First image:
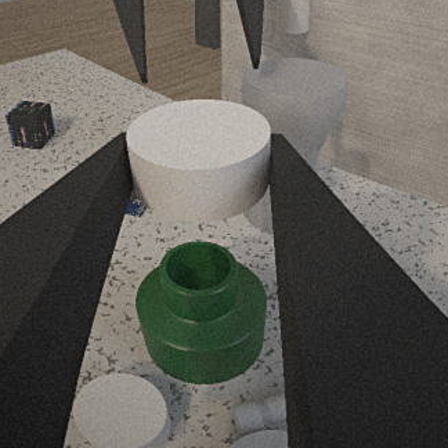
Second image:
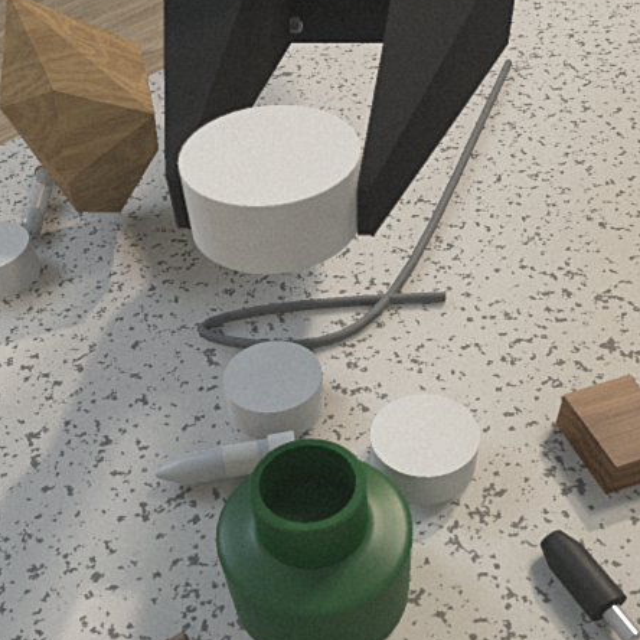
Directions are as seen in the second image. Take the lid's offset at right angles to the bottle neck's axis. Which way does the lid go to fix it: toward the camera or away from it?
Toward the camera, 23.4 mm.
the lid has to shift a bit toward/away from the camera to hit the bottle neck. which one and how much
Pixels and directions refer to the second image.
toward, 23.4 mm
